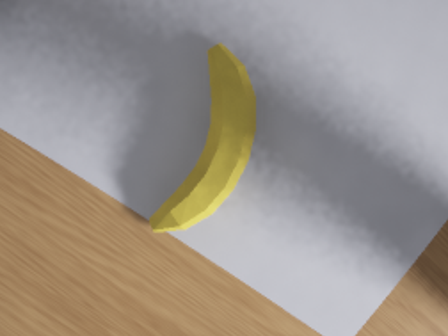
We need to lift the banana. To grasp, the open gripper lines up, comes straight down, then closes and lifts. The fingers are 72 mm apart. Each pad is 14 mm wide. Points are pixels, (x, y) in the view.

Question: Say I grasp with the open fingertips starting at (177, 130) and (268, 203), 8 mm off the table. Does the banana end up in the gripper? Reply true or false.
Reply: true
